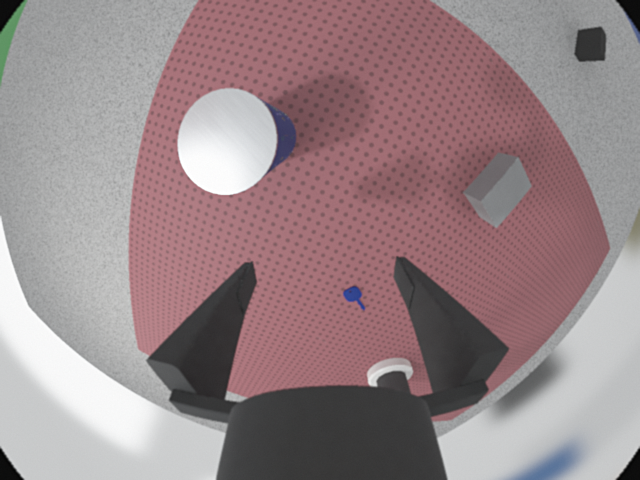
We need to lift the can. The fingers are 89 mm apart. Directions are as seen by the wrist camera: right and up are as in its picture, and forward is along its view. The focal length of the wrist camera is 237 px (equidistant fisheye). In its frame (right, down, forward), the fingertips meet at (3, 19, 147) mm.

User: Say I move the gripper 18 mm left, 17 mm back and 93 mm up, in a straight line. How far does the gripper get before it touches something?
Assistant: About 55 mm

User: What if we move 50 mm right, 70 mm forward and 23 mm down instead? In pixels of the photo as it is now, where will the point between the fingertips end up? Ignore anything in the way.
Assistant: (376, 284)

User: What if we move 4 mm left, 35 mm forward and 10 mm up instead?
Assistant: (319, 251)
